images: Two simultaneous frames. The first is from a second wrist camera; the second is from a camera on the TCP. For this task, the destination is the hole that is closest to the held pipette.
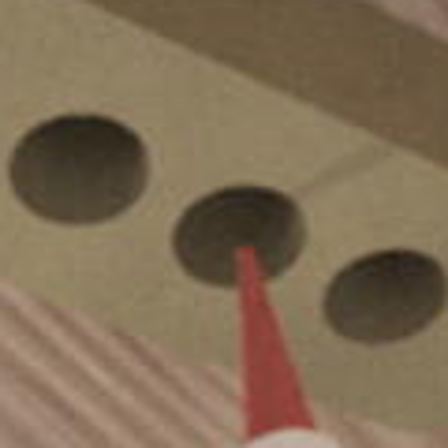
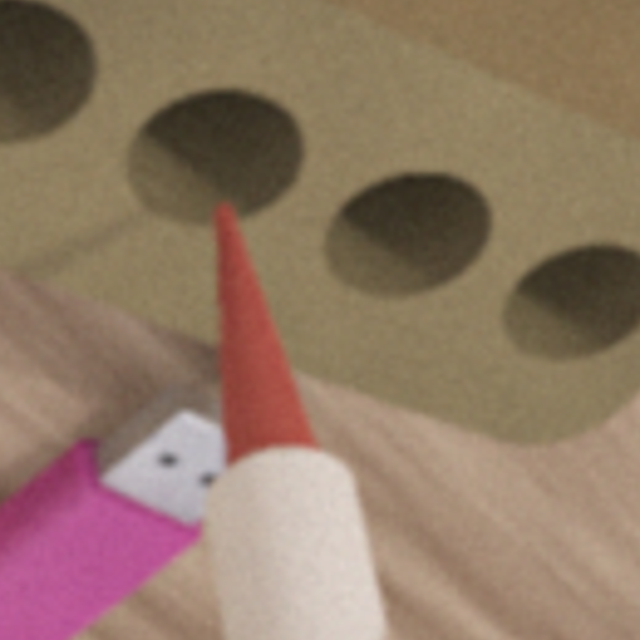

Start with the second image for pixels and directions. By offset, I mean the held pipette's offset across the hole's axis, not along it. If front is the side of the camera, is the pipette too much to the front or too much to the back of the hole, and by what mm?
Too much to the back, 2 mm.
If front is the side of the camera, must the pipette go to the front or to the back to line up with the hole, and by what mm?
To the front, 2 mm.
